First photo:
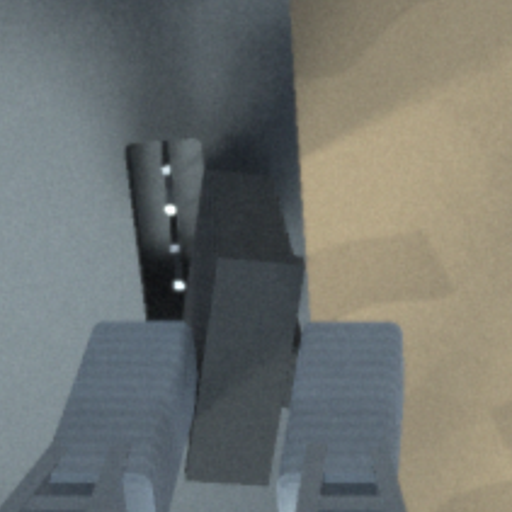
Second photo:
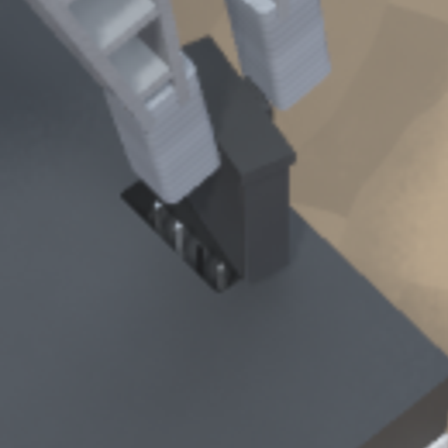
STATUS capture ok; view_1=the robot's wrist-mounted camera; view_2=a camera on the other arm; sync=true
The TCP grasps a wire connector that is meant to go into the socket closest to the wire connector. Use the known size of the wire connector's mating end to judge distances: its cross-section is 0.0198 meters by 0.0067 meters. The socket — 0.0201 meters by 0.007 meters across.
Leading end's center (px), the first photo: (225, 267)
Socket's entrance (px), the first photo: (173, 236)
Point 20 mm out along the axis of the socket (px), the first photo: (178, 349)
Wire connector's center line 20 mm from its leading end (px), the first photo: (242, 364)
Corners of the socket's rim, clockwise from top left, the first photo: (123, 143), (200, 137), (219, 323), (147, 329)
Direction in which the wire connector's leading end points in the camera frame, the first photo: [-0.21, -0.45, 0.87]
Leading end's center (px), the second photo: (232, 221)
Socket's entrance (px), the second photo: (188, 229)
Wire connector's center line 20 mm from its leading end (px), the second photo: (226, 115)
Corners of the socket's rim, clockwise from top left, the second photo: (117, 194), (159, 166), (260, 264), (219, 295)
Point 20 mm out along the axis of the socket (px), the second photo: (184, 135)
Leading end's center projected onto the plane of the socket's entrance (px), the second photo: (232, 226)
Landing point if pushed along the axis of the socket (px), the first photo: (224, 261)

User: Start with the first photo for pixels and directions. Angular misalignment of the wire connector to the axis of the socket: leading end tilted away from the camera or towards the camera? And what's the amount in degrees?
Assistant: Away, 5 degrees

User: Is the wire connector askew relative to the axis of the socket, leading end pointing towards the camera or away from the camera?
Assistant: Away

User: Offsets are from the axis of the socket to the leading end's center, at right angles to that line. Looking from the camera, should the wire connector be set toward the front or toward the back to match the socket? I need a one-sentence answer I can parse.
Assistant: It should be set toward the front.

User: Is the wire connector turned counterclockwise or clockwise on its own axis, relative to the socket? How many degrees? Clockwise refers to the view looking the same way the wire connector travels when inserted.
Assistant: Clockwise, 13 degrees

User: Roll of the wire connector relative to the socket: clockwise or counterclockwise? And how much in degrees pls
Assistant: Clockwise, 13 degrees

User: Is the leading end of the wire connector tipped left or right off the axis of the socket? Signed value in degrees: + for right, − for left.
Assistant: -2

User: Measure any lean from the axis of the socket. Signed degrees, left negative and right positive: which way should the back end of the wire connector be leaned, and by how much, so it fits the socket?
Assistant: -2°

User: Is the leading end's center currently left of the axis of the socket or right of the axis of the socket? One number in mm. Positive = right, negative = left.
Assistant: 4.7

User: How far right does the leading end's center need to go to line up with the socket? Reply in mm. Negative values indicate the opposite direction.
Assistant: -4.7

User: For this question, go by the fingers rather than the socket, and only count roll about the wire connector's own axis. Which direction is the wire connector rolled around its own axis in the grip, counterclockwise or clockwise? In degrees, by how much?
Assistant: Clockwise, 12 degrees
